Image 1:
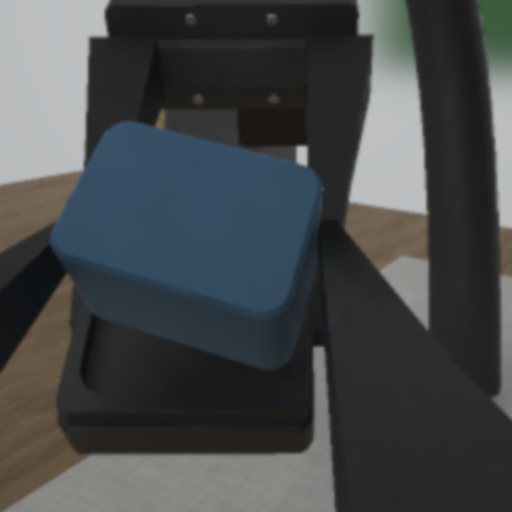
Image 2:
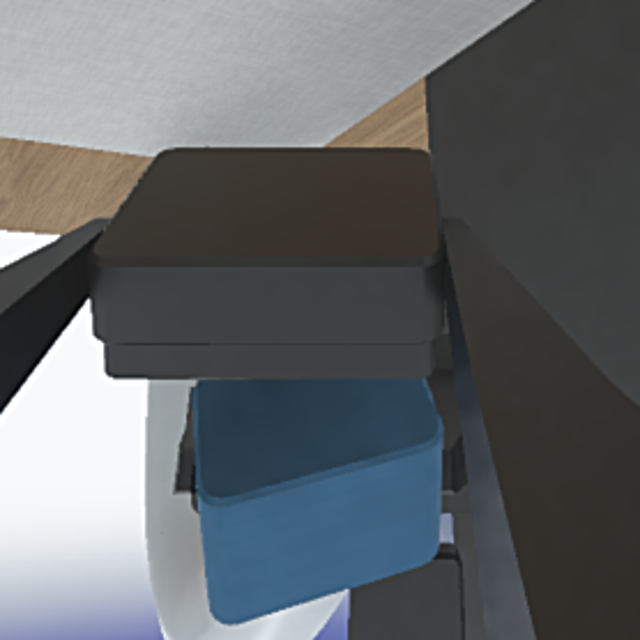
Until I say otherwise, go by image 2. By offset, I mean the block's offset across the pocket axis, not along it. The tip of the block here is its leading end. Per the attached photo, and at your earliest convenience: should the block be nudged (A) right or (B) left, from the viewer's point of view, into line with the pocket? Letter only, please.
B
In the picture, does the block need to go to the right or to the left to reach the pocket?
It needs to go to the left.
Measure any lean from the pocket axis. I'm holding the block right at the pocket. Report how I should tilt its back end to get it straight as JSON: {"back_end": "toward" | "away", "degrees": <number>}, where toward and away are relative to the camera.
{"back_end": "toward", "degrees": 7.4}
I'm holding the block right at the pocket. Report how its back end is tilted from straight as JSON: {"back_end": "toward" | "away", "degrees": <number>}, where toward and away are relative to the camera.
{"back_end": "away", "degrees": 7.4}
